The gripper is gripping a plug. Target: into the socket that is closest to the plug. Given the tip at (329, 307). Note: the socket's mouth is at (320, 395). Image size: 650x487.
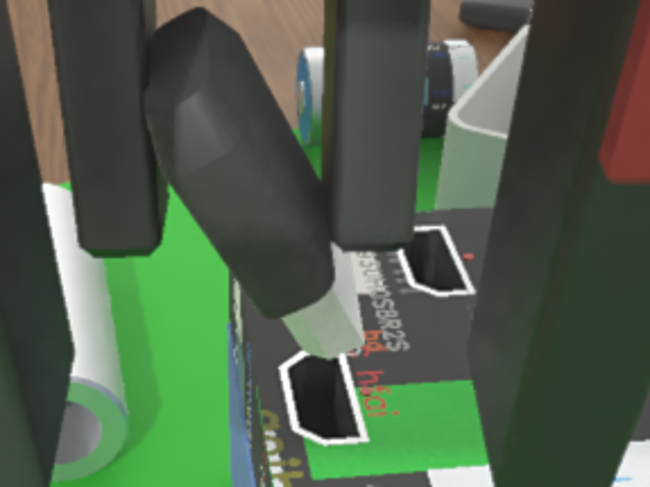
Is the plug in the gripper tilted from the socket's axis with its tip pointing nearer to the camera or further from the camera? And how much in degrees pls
9.9° further

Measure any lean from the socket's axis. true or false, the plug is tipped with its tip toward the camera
false

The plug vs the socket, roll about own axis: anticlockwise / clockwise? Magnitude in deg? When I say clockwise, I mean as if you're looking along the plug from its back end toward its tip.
5.3° clockwise

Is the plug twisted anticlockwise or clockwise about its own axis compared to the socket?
clockwise

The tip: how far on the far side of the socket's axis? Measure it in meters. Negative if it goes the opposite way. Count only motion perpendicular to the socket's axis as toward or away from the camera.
-0.0009

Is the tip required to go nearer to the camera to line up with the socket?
no

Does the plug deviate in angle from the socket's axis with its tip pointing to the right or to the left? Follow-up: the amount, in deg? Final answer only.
27.2° right

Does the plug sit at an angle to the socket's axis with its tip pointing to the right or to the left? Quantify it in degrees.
27.2° right

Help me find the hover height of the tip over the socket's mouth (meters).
0.0179

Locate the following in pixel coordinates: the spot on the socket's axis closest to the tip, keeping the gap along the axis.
(326, 303)

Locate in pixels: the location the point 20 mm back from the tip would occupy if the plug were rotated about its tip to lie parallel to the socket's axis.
(338, 183)

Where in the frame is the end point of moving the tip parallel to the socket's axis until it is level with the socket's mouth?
(323, 399)
